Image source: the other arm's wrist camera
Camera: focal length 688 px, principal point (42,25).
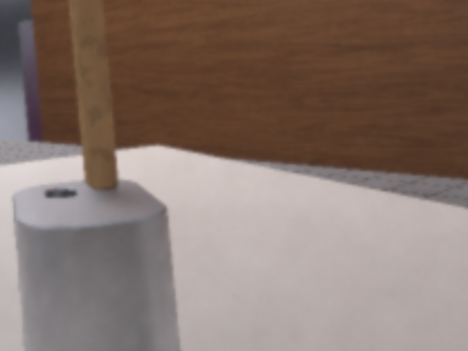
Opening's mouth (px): (61,192)
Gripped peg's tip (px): (101,186)
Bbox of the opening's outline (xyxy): [45, 187, 78, 197]
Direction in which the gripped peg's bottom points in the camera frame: [0.08, 1.00, -0.05]
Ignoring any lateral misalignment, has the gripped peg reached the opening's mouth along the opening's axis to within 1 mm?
Yes
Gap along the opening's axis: 0.1 mm
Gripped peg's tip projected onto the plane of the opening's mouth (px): (101,187)
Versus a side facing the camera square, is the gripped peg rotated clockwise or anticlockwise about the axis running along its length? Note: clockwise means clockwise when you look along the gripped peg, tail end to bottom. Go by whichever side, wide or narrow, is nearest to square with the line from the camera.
Anticlockwise
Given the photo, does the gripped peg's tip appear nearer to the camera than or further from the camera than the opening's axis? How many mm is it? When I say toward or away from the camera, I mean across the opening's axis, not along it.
2.1 mm further
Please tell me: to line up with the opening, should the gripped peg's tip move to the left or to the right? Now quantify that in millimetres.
7.2 mm left
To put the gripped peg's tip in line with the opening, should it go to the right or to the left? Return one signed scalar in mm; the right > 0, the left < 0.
-7.2
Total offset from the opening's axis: 7.5 mm
